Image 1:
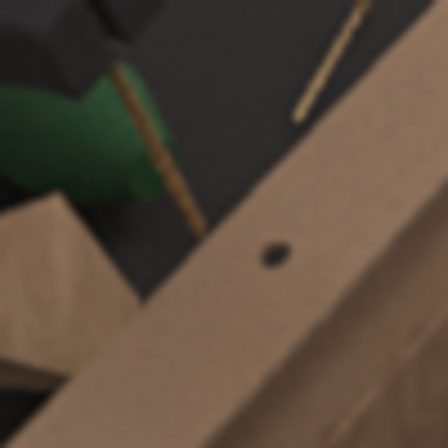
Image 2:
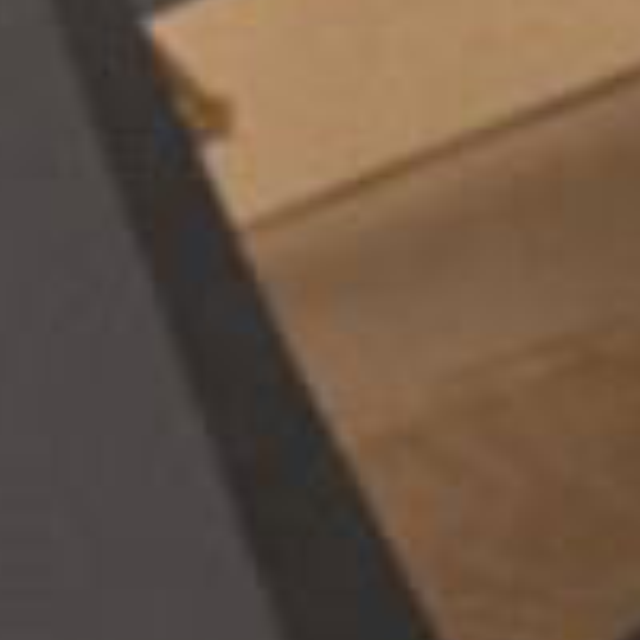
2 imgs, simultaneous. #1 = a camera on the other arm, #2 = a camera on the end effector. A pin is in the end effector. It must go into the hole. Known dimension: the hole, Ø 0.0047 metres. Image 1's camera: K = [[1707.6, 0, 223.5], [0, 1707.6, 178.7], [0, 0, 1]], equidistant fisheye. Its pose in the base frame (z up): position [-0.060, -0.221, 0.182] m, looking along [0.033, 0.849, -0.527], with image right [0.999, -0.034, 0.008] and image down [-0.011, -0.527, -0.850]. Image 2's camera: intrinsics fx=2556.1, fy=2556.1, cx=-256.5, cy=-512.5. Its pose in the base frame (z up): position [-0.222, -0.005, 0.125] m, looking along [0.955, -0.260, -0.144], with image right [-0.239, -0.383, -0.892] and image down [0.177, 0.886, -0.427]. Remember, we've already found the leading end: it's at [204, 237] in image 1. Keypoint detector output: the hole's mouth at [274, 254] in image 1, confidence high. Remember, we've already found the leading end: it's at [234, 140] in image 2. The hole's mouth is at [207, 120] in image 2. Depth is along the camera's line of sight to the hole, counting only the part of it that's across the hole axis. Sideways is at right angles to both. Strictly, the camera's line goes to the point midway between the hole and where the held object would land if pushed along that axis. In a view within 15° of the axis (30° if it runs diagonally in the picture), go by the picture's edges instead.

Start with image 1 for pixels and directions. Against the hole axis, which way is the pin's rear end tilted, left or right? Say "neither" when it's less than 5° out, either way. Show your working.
Leading end at [204, 237]
30 mm back along its center line: [127, 94]
If it were straight, that would be at [130, 96]
The difference has a component of 2.2 px left
At about 7.91 px/mm, that's 2.2 / 7.91 = 0.3 mm
Its rear end leans asin(0.3 / 30) = 1° that way, so its leading end points right
Answer: neither
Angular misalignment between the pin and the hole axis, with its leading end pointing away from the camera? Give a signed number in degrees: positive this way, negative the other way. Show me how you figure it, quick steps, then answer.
If it were straight, the pin would be seen about 42° from end-on
It's seen about 43° from end-on
Its rear end leans 43 - 42 = 1° away from the camera, so its leading end points toward the camera
Answer: -1
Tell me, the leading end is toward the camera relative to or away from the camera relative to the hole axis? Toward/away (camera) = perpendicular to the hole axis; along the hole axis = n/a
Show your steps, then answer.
Image 1: leading end at [204, 237], hole at [274, 254]
Image 2: leading end at [234, 140], hole at [207, 120]
Let g be the gap along the axis, d the offset away from image 1's camera, and s the offset to the right in image 1
s ≈ -7.7 mm
In image 1 it looks 6.3 mm out along the axis: 0.65 g + 0.76 d + 0.02 s = 6.3
In image 2 it looks -2.2 mm out along the axis: 0.79 g - 0.35 d + 0.51 s = -2.2
Solving: g = 4.3 mm, d = 4.8 mm
Answer: Away
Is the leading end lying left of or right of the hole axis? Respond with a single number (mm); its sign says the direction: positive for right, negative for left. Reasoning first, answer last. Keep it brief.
Leading end at [204, 237], hole at [274, 254]
Gap along the axis ≈ 4.3 mm
Pushed straight in, it lands at [213, 256]
Its miss has a component of 55.3 px left
Scale that way ≈ 7.16 px/mm
Offset = 55.3 / 7.16 = 7.7 mm
Answer: -7.7
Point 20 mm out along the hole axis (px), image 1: [231, 164]
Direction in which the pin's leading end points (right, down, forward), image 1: [0.31, 0.63, 0.71]
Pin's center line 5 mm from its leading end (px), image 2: [193, 97]
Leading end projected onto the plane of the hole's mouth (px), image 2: [269, 178]
